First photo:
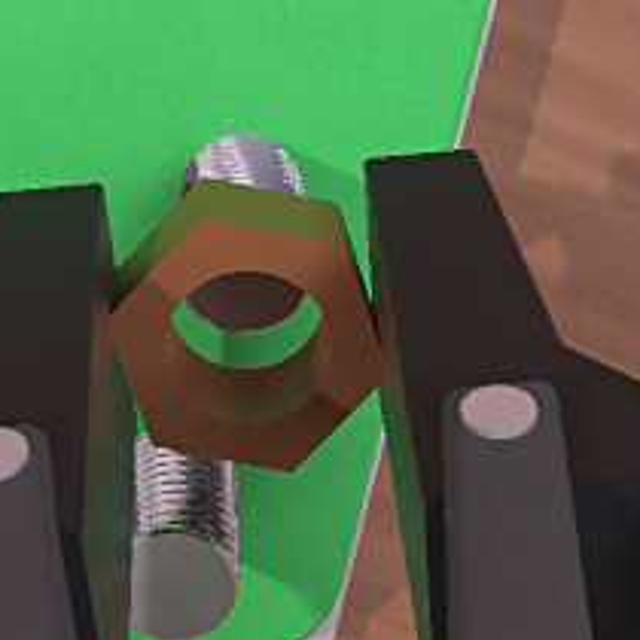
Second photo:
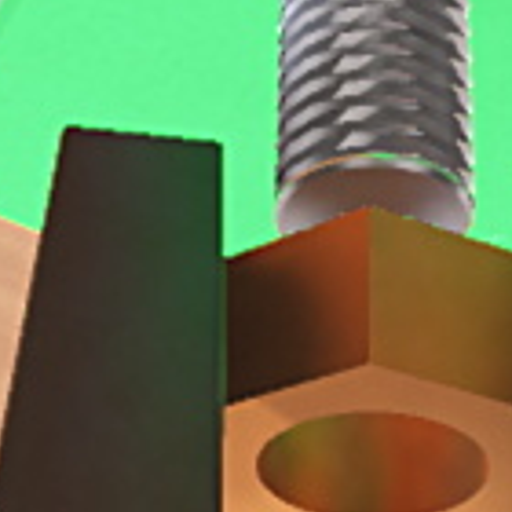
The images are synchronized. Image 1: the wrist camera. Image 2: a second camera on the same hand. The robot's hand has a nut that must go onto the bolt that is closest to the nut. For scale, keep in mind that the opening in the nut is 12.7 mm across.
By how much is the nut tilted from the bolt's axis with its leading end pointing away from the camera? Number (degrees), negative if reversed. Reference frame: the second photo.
0

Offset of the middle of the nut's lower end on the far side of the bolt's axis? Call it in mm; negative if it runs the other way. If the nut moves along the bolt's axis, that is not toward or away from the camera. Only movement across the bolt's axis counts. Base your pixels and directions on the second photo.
0

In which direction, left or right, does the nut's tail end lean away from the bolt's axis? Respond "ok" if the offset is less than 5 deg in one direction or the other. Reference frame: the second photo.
ok

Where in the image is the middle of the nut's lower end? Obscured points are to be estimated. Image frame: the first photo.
[246, 297]

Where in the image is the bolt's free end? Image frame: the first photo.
[245, 272]

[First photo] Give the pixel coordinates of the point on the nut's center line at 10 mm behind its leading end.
[247, 347]

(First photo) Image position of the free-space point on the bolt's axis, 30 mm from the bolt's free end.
[252, 430]

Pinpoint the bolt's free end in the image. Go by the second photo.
[372, 221]

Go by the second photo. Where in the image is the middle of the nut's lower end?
[371, 314]

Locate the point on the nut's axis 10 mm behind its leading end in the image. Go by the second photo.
[371, 466]

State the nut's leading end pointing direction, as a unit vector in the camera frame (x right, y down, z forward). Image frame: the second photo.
[0.12, -0.85, 0.51]

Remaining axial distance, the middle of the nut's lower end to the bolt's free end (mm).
6 mm

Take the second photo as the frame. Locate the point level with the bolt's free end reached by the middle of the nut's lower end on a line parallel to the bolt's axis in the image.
[371, 223]

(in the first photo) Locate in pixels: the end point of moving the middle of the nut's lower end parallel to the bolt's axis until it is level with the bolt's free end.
[244, 269]
